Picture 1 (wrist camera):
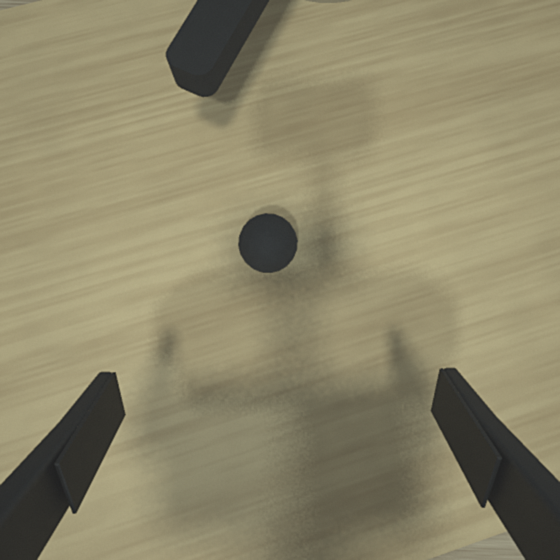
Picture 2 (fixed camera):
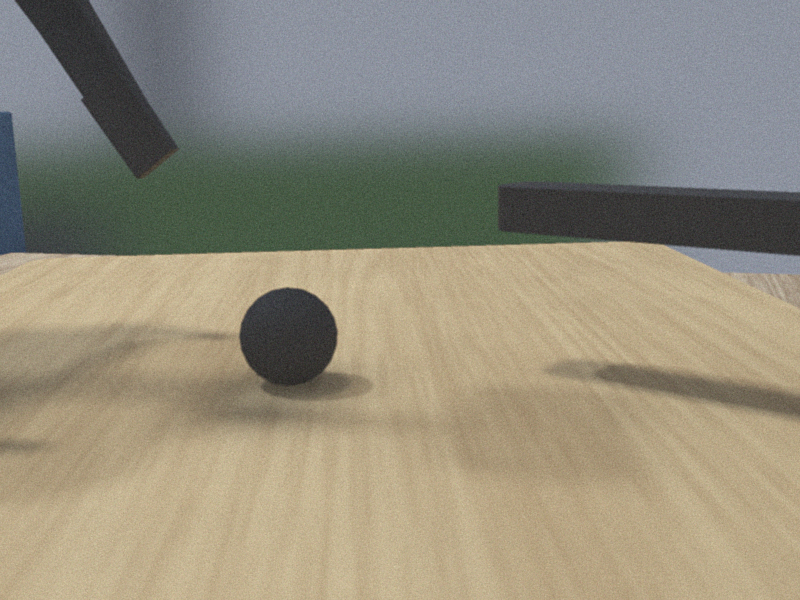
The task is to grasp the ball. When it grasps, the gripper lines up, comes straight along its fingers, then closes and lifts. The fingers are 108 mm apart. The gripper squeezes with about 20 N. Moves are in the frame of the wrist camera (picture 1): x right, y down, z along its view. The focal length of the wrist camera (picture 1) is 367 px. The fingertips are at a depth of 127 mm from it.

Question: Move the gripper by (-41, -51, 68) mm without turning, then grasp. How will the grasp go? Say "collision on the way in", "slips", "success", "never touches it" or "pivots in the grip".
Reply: success
